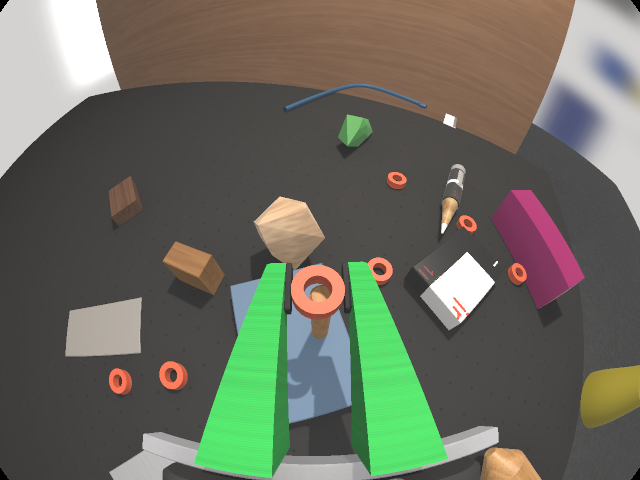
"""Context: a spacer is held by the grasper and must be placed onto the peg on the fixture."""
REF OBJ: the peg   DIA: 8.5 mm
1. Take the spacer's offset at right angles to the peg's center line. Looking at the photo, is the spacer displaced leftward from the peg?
Yes

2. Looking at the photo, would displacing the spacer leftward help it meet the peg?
No

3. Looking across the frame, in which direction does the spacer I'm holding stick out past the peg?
To the left.
